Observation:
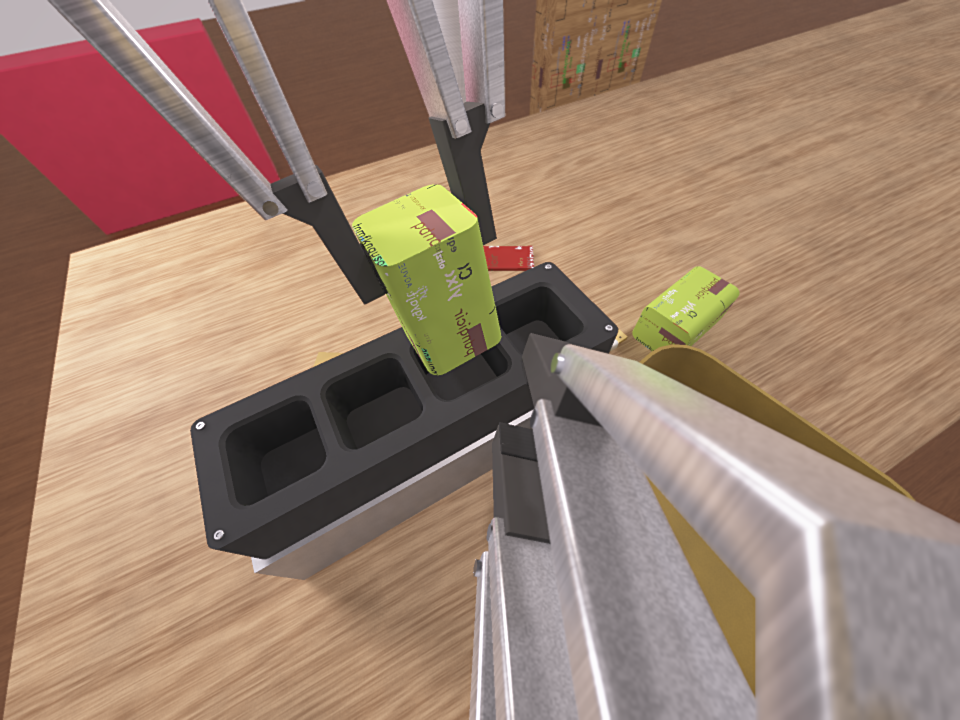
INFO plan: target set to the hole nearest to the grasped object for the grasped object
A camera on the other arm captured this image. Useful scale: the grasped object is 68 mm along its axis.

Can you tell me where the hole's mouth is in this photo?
(459, 355)
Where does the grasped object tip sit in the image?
(452, 334)
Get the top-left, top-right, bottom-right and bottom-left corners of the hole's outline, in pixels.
(408, 345), (474, 314), (513, 366), (442, 403)
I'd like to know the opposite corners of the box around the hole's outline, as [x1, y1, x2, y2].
[408, 314, 513, 403]
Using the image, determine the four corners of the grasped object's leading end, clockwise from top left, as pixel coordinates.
(402, 329), (467, 295), (506, 339), (433, 379)
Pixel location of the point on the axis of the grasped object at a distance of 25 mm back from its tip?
(440, 300)
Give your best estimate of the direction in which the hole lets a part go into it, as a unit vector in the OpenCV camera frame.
[0.04, 0.55, 0.84]
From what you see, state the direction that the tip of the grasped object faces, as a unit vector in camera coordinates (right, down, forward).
[0.18, 0.60, 0.78]
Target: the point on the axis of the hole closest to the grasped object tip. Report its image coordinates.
(457, 341)
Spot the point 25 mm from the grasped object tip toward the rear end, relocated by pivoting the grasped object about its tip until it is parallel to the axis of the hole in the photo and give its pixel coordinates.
(446, 302)
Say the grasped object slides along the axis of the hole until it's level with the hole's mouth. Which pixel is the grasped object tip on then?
(454, 348)
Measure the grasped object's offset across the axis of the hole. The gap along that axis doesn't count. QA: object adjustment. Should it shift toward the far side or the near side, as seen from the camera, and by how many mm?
Near side, 5 mm
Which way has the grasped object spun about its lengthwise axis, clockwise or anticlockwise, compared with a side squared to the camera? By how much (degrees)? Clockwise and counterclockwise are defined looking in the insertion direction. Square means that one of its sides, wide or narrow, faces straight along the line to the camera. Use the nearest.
12° anticlockwise
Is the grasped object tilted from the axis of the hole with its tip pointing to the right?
yes
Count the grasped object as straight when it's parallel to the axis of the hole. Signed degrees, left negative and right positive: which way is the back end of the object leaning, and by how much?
-7°
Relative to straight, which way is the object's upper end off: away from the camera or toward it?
Its upper end is off away from the camera.
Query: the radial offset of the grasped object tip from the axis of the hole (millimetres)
6
